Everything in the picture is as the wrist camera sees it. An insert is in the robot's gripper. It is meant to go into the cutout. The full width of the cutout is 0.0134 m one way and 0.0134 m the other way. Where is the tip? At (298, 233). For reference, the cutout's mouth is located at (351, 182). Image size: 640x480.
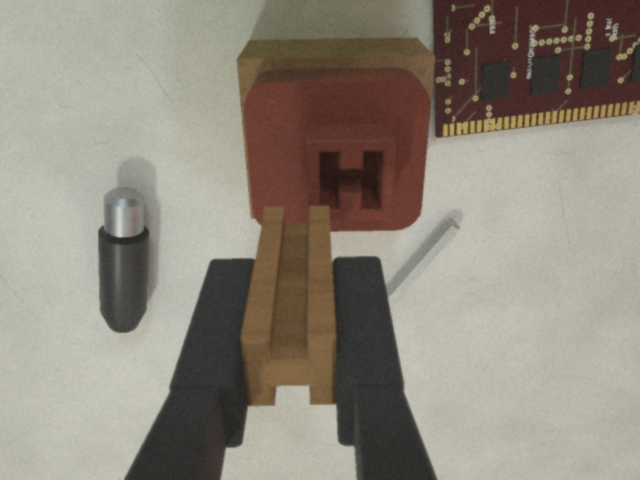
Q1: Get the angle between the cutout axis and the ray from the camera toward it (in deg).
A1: 24°

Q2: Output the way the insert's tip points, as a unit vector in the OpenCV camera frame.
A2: [-0.01, -0.50, 0.87]

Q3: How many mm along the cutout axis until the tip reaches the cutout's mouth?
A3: 7 mm

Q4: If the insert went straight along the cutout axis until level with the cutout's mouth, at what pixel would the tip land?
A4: (299, 218)

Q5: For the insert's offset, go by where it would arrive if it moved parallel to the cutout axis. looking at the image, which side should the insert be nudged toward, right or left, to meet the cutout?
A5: right

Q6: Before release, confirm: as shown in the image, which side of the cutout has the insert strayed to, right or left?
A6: Left

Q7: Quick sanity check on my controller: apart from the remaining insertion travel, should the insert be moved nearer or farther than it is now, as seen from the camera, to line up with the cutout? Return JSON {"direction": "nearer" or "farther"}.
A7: {"direction": "nearer"}

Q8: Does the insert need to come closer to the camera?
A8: Yes.

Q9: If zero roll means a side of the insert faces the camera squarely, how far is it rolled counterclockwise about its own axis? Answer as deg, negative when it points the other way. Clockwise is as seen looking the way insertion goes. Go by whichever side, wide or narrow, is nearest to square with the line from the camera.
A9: 5

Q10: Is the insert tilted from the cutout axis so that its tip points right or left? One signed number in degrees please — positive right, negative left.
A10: 0

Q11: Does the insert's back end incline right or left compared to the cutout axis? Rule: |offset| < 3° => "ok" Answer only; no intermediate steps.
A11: ok
